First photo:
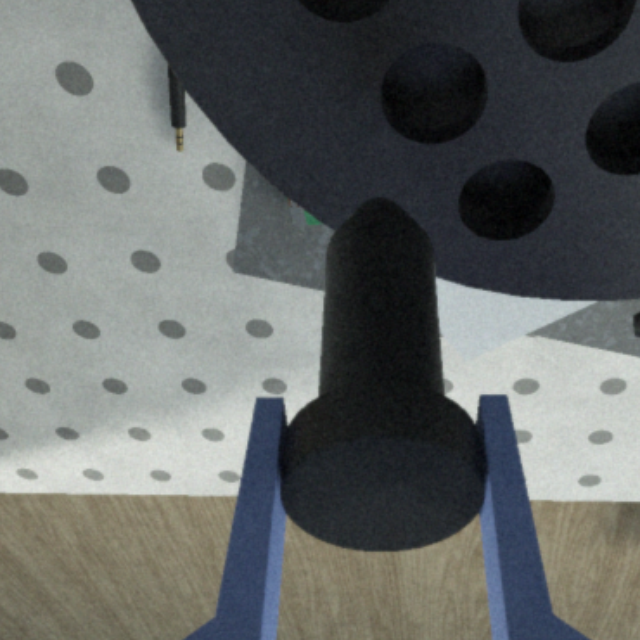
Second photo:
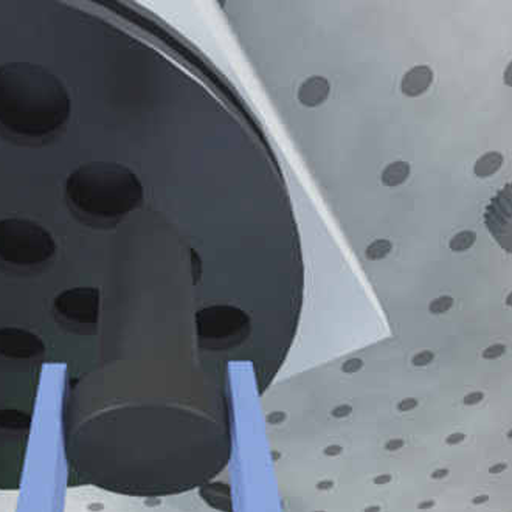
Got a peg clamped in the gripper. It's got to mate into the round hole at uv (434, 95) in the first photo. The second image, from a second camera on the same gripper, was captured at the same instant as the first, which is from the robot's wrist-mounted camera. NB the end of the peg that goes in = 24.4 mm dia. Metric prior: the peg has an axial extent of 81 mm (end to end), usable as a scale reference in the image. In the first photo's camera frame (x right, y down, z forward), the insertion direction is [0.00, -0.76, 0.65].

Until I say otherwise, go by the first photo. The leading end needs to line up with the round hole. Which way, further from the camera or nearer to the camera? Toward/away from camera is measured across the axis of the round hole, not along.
nearer
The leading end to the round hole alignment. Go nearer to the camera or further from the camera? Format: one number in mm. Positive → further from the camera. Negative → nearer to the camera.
-12
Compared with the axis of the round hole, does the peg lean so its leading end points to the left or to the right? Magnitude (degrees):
0 degrees
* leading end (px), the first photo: (379, 217)
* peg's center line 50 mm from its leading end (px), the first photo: (381, 370)
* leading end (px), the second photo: (145, 222)
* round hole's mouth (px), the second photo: (103, 196)
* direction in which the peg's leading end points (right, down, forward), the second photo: [0.00, -0.76, 0.66]
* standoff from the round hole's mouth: 32 mm
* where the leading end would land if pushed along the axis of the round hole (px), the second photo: (145, 161)
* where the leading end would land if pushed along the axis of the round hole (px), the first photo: (378, 143)
